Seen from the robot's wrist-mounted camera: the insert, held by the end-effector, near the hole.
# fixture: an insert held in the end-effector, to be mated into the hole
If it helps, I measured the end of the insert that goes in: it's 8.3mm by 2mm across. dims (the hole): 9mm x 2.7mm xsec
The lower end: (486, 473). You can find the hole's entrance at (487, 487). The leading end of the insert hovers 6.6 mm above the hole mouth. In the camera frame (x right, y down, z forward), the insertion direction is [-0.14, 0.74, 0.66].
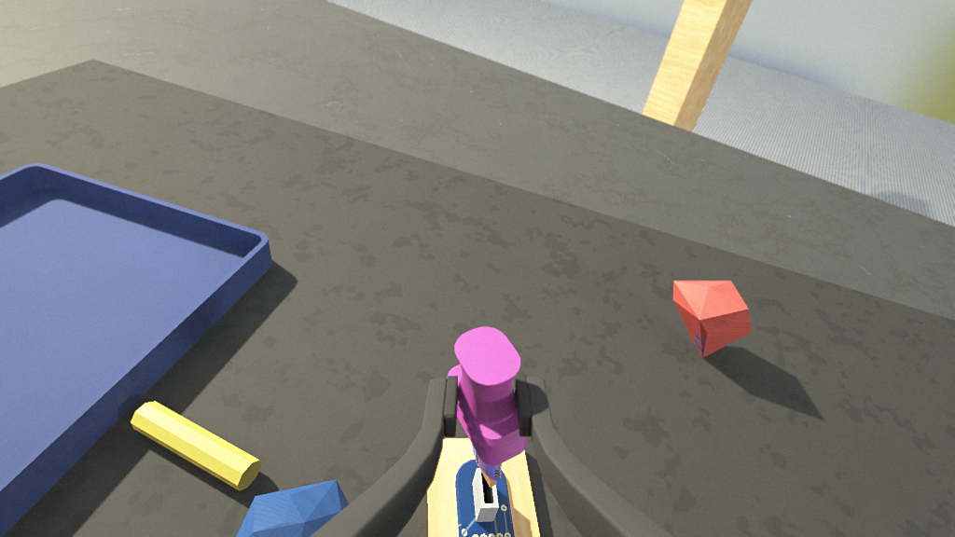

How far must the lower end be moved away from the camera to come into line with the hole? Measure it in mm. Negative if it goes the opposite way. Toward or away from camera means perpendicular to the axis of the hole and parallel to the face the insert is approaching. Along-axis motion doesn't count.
-0.4

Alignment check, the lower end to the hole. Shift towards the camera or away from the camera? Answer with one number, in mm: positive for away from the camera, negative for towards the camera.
-0.4

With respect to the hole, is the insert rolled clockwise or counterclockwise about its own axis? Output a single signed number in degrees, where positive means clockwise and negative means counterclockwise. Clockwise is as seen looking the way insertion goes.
-21

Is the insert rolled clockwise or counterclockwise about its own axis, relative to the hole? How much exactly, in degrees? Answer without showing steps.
21° counterclockwise

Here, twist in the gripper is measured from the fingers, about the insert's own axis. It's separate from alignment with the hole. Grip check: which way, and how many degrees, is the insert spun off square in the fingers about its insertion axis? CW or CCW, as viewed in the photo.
CCW 27°

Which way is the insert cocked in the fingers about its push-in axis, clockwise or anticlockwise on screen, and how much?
anticlockwise, 27°

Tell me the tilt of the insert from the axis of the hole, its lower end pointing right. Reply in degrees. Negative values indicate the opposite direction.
8

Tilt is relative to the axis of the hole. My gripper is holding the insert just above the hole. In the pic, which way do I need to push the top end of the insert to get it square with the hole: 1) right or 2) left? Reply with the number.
1

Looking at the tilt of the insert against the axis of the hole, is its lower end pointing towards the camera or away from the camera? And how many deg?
3° away
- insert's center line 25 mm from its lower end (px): (486, 425)
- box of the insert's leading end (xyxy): [476, 459, 496, 487]
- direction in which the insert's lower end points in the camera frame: [0.01, 0.74, 0.67]
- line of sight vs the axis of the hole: 26°
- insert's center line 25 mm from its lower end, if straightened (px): (501, 424)
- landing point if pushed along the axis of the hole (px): (482, 483)
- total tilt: 8°
